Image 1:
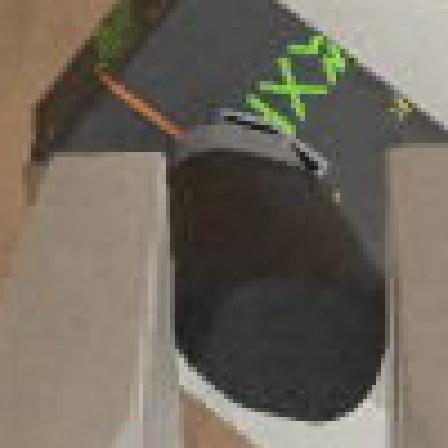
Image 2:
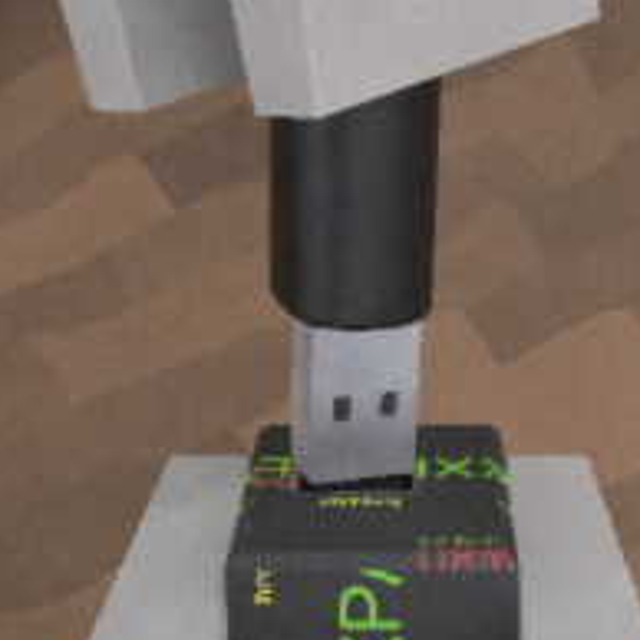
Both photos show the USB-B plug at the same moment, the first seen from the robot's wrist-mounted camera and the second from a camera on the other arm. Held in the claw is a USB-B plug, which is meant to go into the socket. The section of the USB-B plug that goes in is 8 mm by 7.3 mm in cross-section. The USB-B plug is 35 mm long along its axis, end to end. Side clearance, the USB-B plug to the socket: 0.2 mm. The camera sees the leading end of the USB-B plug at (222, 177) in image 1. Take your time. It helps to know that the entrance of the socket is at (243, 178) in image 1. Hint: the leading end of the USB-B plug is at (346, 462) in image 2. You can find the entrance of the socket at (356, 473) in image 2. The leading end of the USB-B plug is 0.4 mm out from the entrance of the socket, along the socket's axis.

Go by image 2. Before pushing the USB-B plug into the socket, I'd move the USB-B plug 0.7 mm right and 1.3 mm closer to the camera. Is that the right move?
Not yet. Swing the USB-B plug's tail end 2° farther from the camera, pivoting on its tip. Roll it 22° clockwise, as seen from its tail end. Then make that move, and slide it straight in.
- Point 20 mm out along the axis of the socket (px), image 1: (266, 268)
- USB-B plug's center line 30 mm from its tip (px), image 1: (283, 319)
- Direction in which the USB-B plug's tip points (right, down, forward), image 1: [-0.19, -0.34, 0.92]
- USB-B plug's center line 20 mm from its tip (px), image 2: (352, 191)
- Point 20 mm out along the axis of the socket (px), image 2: (352, 198)
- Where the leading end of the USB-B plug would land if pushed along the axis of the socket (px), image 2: (346, 467)
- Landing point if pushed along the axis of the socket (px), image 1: (221, 176)
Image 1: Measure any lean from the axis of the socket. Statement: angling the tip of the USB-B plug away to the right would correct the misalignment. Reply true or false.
true
